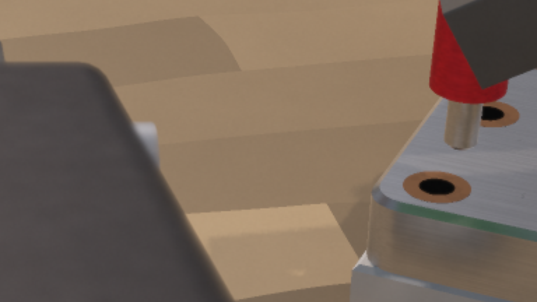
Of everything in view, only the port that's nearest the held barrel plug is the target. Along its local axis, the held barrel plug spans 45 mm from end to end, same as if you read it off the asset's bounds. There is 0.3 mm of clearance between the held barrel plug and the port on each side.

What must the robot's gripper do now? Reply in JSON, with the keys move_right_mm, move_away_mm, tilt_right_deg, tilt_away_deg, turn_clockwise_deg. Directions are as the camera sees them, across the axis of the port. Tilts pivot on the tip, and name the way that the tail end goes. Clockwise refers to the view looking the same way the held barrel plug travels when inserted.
{"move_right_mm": -3.0, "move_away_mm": 2.5, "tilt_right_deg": -1, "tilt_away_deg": 1, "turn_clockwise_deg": 0}
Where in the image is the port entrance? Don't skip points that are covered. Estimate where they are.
(436, 187)
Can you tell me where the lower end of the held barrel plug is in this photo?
(460, 144)
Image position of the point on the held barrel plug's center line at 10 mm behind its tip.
(467, 91)
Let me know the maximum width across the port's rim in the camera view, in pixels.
36 px
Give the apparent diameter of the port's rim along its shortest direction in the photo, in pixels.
17 px
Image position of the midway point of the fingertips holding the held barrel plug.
(455, 14)
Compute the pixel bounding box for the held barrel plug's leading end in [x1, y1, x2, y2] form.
[448, 139, 472, 150]
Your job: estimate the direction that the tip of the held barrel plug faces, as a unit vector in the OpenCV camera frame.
[0.05, 0.86, 0.51]
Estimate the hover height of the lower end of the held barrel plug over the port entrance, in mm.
10 mm
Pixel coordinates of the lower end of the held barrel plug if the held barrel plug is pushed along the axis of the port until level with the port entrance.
(454, 195)
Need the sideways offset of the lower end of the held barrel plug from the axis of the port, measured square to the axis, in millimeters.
4 mm
